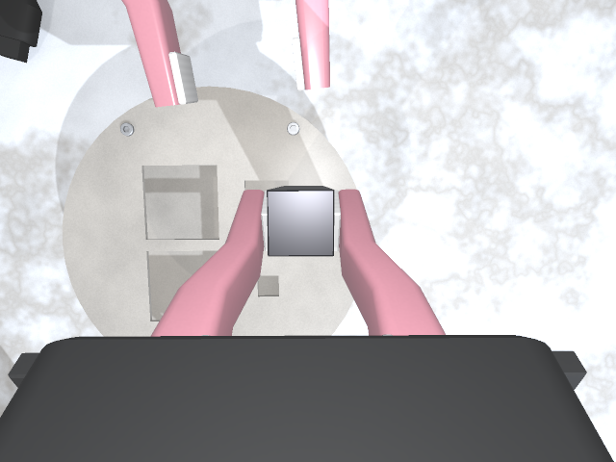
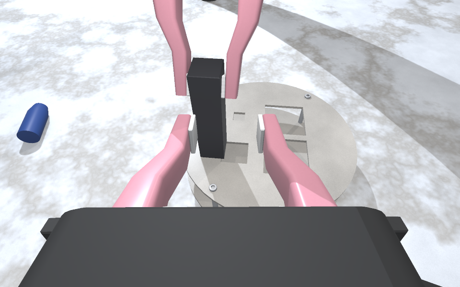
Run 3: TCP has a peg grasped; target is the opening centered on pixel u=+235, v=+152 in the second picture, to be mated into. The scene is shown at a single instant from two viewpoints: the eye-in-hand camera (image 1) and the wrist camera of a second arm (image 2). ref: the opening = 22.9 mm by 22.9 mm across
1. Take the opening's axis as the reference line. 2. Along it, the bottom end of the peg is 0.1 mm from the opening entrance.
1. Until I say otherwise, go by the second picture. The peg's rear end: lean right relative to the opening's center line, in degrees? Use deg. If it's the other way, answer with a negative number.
0
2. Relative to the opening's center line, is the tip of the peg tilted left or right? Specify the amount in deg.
0°
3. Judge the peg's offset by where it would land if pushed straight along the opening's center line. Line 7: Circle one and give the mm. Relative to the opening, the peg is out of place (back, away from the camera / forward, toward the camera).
Back, away from the camera, 4.8 mm
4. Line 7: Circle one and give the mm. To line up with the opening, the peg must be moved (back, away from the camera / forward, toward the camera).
Forward, toward the camera, 4.8 mm
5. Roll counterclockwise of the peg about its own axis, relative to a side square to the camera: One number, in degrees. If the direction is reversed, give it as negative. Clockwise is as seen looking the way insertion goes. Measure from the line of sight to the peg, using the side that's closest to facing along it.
-13
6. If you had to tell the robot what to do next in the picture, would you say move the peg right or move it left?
I'd say move it right.
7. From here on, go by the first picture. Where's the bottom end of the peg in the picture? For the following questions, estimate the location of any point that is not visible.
(303, 205)
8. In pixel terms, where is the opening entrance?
(266, 202)
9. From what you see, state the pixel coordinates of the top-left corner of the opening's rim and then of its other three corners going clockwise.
(244, 180), (288, 180), (288, 224), (245, 224)
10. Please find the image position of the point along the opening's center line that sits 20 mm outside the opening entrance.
(262, 204)
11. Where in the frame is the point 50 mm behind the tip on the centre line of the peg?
(302, 213)
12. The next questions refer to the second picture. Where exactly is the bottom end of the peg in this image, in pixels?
(214, 148)
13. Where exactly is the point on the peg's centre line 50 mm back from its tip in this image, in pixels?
(209, 108)
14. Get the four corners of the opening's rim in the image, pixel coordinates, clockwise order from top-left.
(223, 141), (248, 143), (247, 163), (220, 161)
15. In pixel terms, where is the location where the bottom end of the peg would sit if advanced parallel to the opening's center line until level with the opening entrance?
(214, 148)
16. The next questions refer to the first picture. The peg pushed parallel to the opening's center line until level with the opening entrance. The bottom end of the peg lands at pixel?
(303, 205)
